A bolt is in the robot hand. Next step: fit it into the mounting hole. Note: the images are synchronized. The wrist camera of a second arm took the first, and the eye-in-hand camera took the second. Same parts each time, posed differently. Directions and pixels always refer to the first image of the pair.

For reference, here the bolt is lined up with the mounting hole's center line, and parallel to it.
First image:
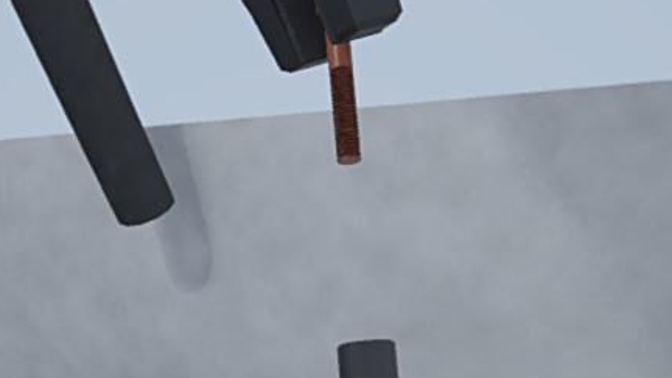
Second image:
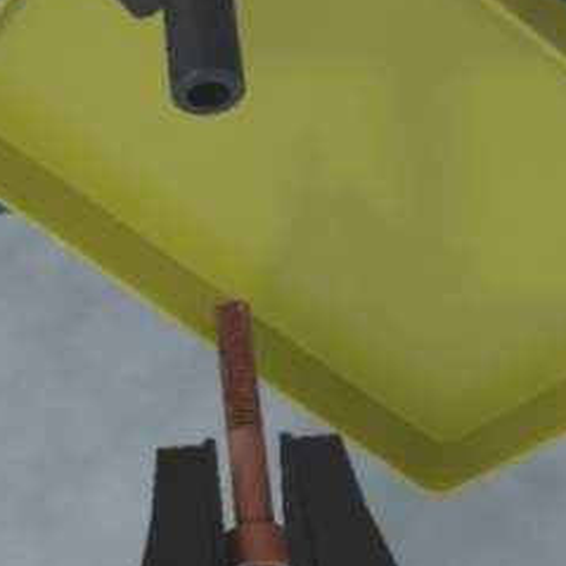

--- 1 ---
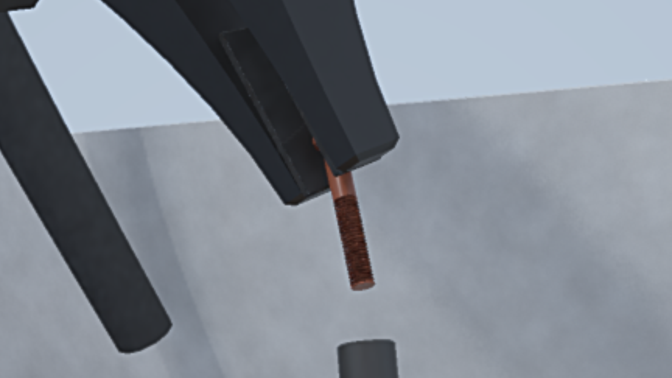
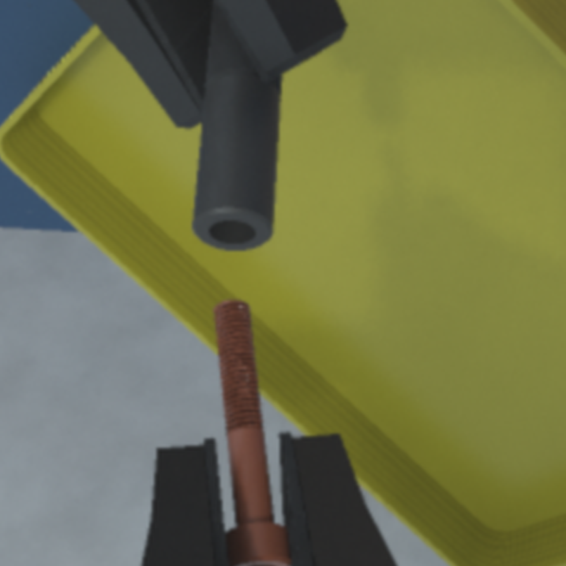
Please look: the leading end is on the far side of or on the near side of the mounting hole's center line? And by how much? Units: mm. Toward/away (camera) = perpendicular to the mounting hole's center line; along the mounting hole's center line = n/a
Far side, 1.1 mm

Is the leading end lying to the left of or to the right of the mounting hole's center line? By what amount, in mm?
Right, 0.4 mm
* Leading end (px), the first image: [363, 287]
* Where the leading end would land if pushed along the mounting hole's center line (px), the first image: [368, 343]
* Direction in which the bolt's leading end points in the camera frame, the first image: [0.18, 0.96, -0.23]
